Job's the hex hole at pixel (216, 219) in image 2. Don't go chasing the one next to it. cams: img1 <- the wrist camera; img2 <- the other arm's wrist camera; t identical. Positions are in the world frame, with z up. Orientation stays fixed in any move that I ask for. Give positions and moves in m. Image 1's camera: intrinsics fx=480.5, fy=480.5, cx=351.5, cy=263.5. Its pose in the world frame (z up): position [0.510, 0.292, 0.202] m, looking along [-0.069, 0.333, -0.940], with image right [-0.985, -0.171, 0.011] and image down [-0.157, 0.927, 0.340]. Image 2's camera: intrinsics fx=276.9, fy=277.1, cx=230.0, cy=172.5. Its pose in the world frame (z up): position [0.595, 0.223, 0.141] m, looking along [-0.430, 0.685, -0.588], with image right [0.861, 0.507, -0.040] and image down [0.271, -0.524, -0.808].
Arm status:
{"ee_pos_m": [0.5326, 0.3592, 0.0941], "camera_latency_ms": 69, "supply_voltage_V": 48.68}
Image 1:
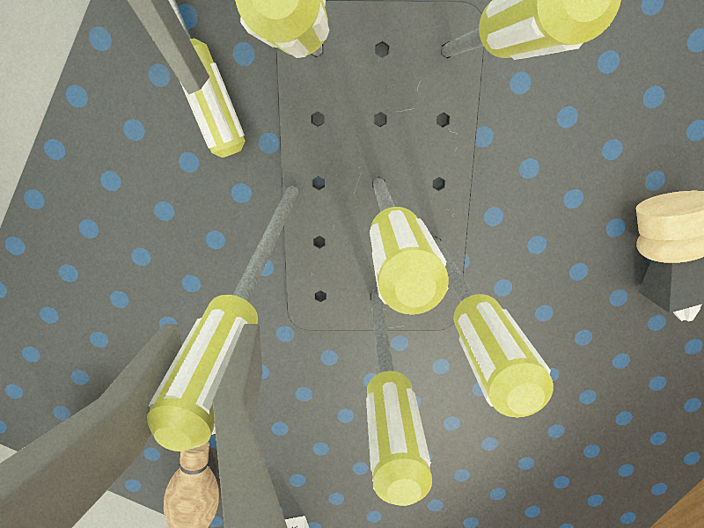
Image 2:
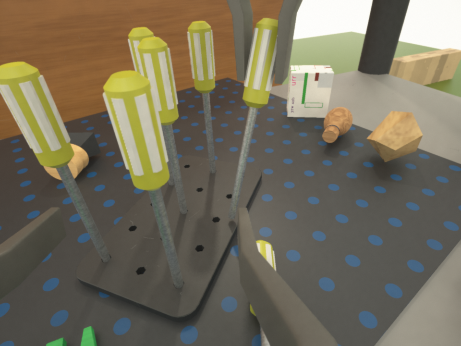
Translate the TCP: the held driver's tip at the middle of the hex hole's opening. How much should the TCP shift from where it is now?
[-0.0098, -0.0041, -0.0029]

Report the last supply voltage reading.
48.68 V
